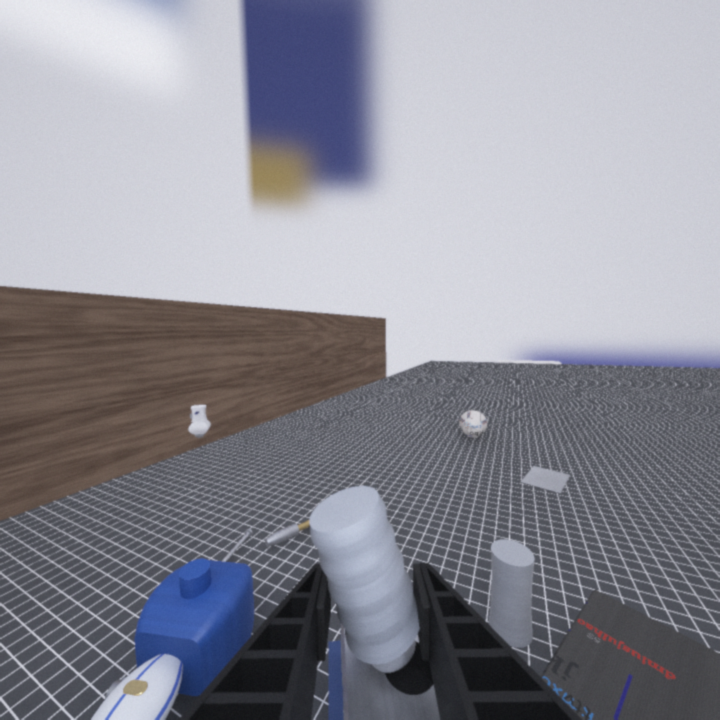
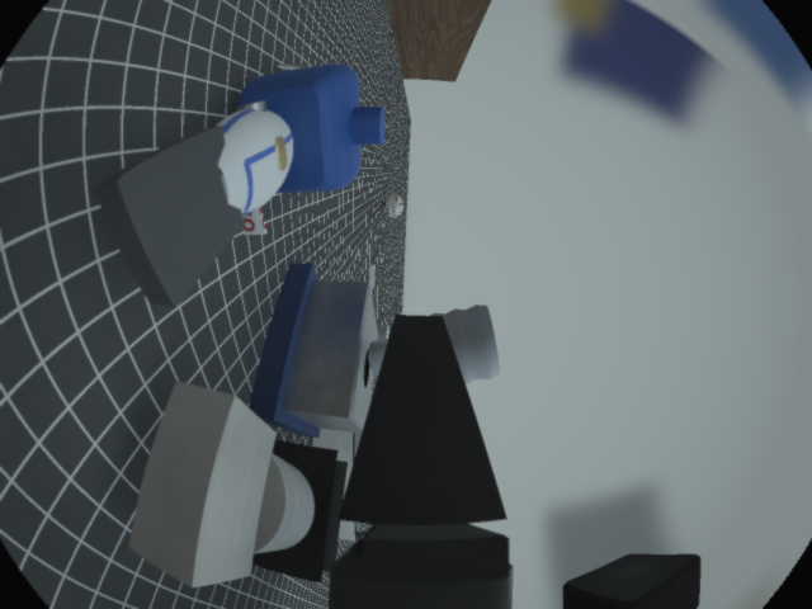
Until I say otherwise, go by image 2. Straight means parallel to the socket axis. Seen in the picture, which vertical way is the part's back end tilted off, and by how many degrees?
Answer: Up, 11.8°
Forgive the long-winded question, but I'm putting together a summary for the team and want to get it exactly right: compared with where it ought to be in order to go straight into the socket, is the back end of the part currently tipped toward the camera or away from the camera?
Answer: Toward
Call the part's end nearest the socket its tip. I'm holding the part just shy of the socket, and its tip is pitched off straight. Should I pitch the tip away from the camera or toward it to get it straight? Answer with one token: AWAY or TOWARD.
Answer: TOWARD
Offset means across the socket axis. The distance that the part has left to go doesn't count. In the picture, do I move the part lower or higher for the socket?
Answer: Move it lower in the picture.
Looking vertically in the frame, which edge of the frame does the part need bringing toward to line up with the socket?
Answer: The bottom edge
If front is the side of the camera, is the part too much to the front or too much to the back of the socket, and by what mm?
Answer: Too much to the front, 4 mm.
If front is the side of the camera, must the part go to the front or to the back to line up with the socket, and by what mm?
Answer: To the back, 4 mm.
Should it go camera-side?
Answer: No.
